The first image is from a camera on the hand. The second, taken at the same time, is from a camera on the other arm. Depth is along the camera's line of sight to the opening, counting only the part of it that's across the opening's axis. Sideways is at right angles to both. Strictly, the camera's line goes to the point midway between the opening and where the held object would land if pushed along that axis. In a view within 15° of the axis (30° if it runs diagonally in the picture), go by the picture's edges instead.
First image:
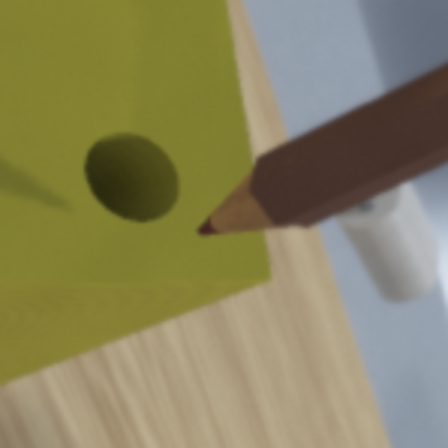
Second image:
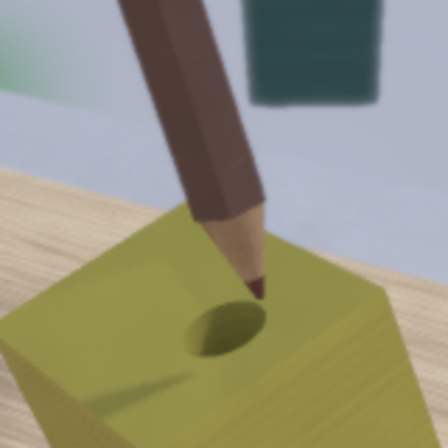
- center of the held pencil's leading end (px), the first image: (201, 231)
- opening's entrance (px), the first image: (133, 176)
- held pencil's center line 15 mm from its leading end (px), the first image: (316, 176)
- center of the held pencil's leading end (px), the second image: (260, 298)
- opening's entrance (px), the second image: (223, 328)
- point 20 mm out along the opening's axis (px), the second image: (156, 172)
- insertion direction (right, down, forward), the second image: [0.31, 0.82, 0.49]
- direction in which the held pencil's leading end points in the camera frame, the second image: [0.28, 0.88, 0.39]
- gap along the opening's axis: 5 mm
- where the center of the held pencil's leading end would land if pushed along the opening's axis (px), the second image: (277, 339)
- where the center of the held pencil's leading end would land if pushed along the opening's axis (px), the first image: (164, 247)

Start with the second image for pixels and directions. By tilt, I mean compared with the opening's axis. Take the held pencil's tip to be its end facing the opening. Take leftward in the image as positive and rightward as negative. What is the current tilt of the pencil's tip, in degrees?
3°

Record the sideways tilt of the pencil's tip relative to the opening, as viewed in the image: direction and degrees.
Left, 3°

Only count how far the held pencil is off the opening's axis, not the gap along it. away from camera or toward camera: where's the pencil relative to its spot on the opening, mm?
toward camera, 6 mm

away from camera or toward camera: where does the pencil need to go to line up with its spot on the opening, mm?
away from camera, 6 mm

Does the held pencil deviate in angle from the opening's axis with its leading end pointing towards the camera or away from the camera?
towards

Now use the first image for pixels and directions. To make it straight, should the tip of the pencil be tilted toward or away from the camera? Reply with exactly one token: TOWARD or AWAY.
AWAY
